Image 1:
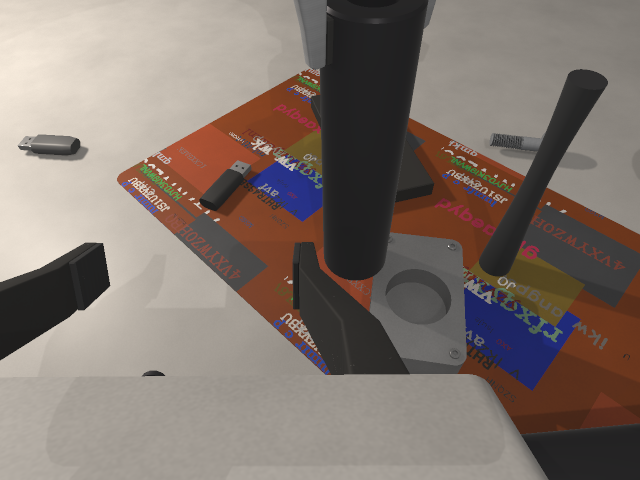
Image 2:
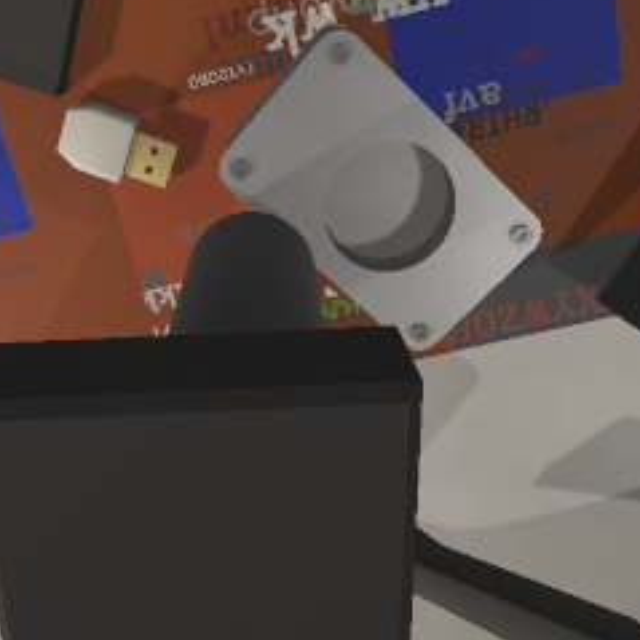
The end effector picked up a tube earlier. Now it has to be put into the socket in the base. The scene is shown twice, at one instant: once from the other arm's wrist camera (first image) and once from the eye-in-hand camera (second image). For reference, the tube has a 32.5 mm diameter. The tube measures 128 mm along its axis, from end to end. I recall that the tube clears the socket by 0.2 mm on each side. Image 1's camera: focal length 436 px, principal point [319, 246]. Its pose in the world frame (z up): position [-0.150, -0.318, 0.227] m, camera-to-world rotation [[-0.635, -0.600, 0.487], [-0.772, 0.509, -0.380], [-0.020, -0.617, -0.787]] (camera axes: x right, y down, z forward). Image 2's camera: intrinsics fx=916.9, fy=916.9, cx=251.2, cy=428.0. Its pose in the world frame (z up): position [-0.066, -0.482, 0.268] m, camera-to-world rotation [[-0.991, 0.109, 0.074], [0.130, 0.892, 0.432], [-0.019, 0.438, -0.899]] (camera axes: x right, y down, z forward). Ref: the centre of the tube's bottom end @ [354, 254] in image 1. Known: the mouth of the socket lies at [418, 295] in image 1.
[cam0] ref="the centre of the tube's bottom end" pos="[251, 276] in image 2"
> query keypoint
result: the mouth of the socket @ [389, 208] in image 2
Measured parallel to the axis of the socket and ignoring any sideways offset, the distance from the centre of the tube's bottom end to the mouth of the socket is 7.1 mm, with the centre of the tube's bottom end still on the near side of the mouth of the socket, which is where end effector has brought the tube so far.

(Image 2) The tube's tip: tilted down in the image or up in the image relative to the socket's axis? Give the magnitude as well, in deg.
0.0°
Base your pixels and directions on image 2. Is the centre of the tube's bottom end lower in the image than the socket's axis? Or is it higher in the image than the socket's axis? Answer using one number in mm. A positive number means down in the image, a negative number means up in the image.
15.6
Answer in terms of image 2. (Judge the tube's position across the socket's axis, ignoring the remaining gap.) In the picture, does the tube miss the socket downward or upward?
It misses downward in the picture.
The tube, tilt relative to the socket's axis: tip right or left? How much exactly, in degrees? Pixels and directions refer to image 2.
0.0°
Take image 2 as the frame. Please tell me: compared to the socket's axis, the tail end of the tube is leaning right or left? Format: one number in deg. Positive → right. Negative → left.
0.0
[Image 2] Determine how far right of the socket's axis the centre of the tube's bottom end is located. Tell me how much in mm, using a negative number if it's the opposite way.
-34.5
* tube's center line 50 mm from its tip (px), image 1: [359, 185]
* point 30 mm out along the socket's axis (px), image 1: [428, 260]
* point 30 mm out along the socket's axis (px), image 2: [405, 238]
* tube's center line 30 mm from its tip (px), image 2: [249, 315]
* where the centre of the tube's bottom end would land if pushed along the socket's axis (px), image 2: [252, 268]
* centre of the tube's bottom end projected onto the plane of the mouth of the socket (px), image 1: [354, 262]
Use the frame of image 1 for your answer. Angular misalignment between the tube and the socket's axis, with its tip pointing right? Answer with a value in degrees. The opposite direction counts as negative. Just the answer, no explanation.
0.0
